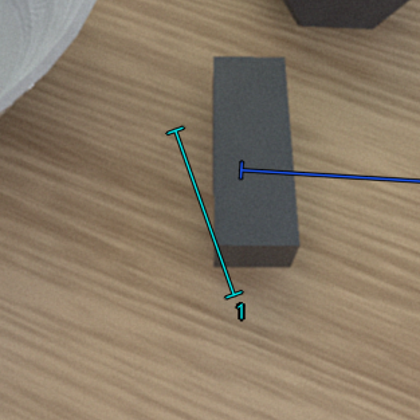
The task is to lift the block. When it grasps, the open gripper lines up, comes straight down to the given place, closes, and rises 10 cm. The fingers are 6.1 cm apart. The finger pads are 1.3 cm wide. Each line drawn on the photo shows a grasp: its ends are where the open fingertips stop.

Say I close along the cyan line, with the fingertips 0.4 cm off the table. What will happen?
A finger catches its edge, and pushes it aside.
